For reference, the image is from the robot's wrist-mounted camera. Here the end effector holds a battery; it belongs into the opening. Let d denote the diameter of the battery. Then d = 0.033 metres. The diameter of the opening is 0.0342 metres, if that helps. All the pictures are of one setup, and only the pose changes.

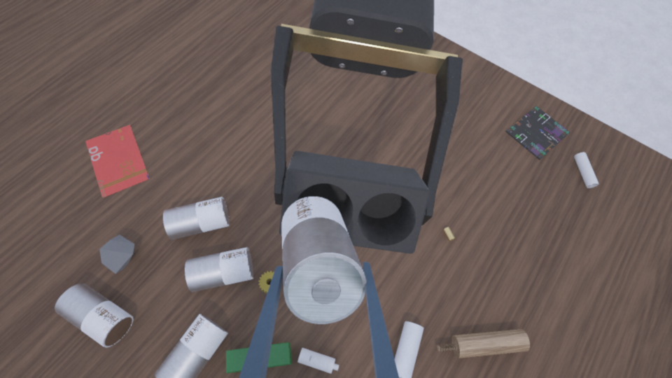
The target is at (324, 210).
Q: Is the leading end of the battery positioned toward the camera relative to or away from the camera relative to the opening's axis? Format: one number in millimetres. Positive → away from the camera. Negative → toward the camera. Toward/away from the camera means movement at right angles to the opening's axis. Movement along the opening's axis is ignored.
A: 1.7
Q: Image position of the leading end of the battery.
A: (312, 224)

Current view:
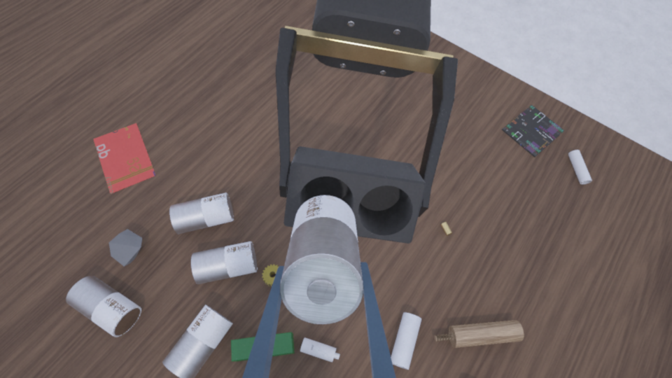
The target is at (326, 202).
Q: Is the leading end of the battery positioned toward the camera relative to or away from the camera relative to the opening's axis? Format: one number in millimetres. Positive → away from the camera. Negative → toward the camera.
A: 0.0
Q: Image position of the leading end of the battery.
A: (325, 223)

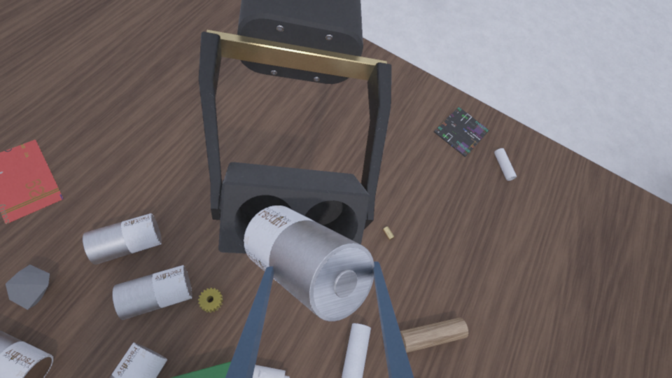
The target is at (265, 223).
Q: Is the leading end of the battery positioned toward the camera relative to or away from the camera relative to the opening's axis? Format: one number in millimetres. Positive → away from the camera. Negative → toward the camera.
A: -0.3
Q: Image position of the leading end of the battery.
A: (273, 235)

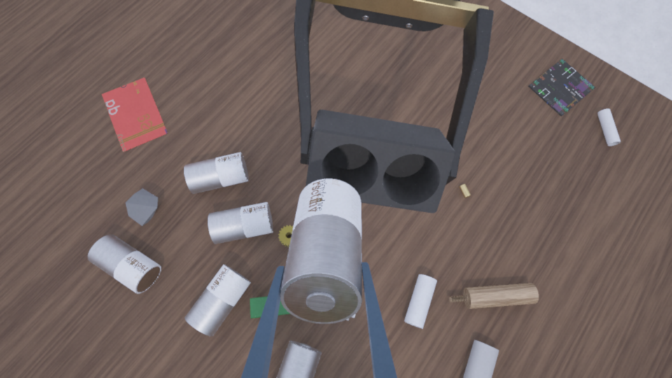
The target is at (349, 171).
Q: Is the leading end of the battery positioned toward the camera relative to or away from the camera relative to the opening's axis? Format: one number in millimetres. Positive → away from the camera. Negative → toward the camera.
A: 5.3
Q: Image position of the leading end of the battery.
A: (329, 203)

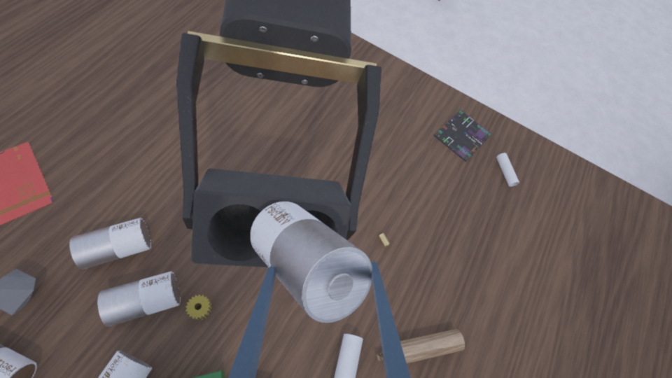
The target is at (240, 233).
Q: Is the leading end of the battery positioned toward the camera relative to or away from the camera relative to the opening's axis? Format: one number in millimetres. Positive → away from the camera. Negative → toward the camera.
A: -5.5
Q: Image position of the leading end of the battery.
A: (280, 230)

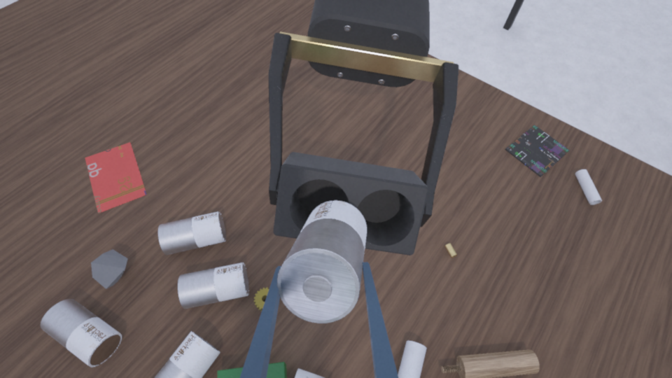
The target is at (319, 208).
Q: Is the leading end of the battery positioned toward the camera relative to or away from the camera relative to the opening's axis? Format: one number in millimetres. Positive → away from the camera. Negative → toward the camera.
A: 7.9
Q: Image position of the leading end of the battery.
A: (336, 229)

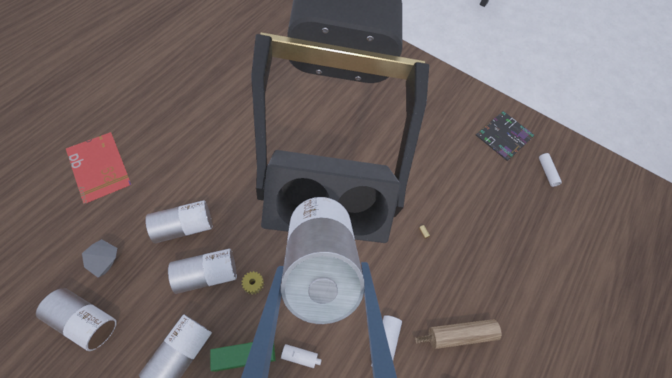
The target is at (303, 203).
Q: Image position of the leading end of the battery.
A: (320, 225)

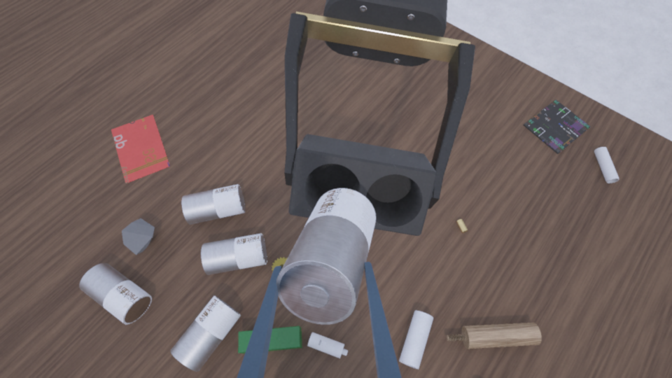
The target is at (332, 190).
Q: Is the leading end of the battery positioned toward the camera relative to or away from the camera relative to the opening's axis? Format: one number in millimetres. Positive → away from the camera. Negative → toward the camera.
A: 3.0
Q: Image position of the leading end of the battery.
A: (345, 215)
